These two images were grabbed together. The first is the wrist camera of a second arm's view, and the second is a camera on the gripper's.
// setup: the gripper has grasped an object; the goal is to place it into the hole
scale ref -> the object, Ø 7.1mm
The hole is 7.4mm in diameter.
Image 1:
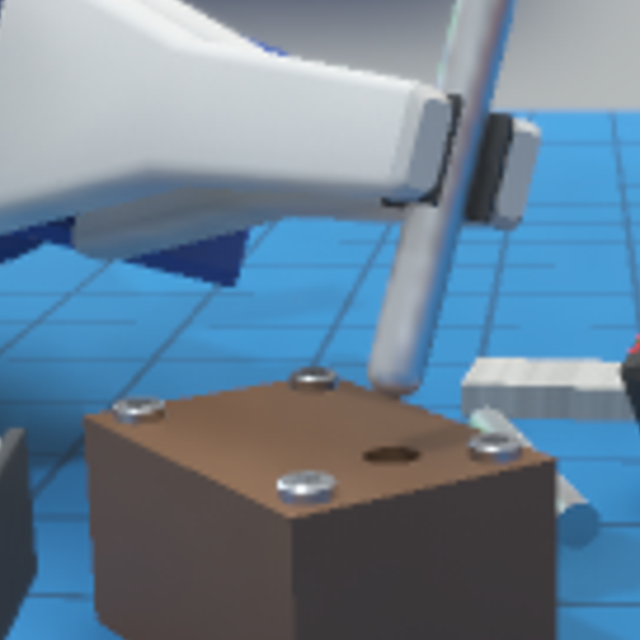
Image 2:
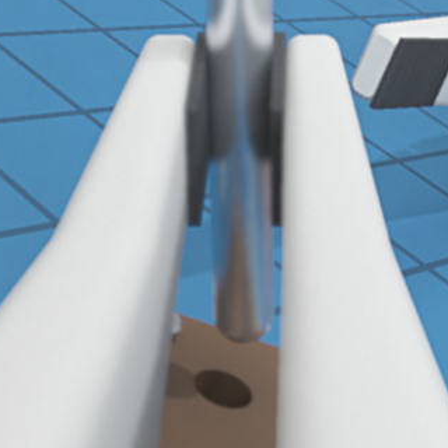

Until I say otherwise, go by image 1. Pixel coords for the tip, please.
(389, 397)

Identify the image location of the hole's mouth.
(391, 455)

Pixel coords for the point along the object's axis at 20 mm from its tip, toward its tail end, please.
(429, 235)

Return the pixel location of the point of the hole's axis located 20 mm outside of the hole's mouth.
(388, 294)

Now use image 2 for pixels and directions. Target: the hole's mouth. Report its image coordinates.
(223, 388)

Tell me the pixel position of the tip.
(244, 338)

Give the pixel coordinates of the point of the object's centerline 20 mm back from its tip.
(241, 183)

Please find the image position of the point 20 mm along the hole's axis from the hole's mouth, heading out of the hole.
(279, 246)

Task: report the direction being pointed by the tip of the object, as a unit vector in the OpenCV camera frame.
[0.00, 0.93, 0.36]

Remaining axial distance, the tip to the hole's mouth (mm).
7 mm

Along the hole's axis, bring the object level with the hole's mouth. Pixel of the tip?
(224, 389)

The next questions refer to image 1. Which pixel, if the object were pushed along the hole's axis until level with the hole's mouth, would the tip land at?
(390, 456)

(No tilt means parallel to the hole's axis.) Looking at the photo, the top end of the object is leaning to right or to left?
right

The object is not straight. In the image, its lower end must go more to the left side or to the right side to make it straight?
right

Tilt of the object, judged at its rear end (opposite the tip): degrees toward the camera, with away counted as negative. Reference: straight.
-13°

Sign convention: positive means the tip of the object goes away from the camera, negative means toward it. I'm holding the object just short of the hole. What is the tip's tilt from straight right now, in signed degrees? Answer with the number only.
-13

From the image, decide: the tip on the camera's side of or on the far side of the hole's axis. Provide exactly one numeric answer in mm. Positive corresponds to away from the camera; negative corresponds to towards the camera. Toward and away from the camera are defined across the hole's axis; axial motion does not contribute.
0

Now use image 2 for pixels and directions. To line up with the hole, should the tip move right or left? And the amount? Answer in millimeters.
0 mm

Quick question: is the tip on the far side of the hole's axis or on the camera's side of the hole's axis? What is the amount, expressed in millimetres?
0 mm
